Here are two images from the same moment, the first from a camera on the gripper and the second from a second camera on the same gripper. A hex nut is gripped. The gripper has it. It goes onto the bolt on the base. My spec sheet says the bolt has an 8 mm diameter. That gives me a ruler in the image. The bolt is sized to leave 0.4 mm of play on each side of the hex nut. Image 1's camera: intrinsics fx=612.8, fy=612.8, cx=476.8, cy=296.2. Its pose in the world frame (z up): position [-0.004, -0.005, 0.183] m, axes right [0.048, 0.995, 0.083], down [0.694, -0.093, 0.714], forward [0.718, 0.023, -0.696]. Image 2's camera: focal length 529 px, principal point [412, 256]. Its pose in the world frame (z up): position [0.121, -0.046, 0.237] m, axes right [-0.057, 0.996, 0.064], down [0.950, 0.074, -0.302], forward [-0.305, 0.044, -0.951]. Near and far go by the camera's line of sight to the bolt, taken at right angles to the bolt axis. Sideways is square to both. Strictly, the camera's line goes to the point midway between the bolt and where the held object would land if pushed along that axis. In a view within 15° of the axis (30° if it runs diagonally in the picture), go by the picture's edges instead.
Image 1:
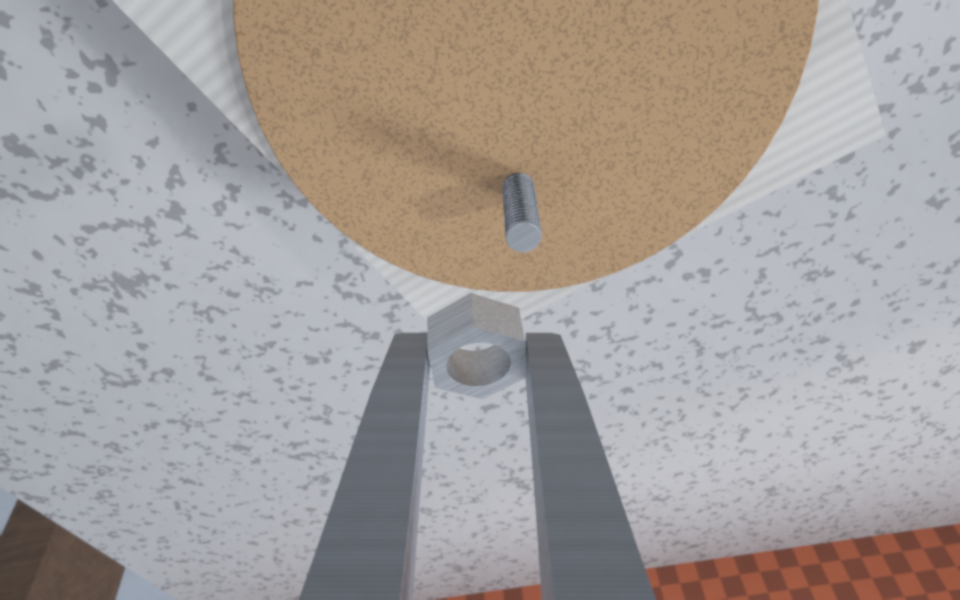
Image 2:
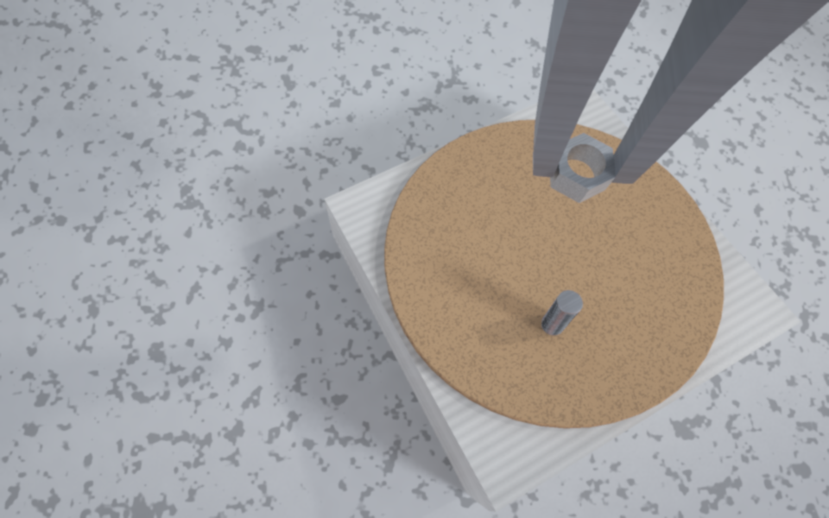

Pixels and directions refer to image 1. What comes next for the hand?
Tilt the hex nut's tail end 4 degrees to the left and 4 degrees toward the viewer, pivoting on its leading end. Move the hex nut 9 mm to the right and 15 mm away from the viewer. Then push it straight on.
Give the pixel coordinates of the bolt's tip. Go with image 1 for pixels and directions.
[523, 238]
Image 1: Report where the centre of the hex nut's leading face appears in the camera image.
[475, 329]
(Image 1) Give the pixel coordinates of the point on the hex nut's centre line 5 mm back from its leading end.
[477, 355]
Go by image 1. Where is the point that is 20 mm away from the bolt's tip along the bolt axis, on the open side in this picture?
[529, 296]
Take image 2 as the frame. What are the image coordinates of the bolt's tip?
[570, 301]
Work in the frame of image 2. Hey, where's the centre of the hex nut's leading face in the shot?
[575, 175]
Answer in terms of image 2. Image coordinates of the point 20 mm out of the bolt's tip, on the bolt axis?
[590, 276]
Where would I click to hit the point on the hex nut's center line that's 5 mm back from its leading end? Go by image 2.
[583, 164]
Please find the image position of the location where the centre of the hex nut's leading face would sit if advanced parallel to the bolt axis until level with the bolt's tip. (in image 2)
[536, 256]
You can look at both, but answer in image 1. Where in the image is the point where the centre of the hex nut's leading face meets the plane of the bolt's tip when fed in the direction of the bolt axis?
[475, 178]
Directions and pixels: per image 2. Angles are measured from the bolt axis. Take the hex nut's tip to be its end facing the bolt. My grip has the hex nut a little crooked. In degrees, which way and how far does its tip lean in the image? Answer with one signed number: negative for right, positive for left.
5°
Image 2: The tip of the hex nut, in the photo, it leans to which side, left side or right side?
left
